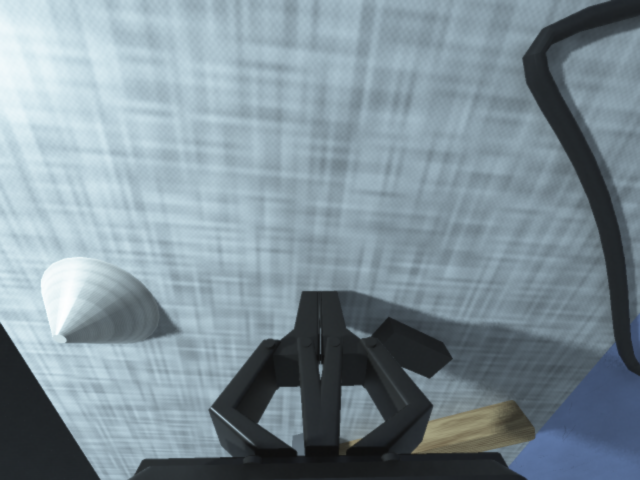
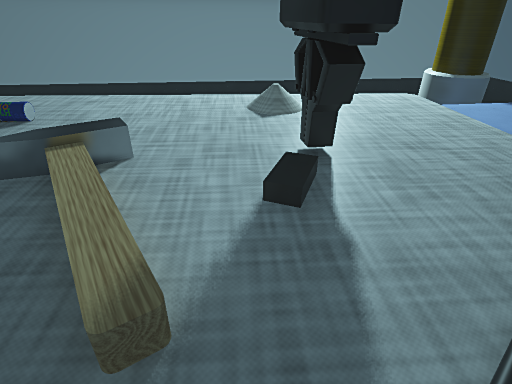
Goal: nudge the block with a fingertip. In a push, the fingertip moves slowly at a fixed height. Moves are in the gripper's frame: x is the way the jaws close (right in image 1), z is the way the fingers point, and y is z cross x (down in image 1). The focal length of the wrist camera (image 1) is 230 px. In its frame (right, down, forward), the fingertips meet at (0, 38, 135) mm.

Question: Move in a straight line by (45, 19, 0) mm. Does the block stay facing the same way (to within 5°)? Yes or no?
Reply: No

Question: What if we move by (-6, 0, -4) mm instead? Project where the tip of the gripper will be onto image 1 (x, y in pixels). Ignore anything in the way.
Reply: (308, 309)

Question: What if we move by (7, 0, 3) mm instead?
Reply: (331, 301)
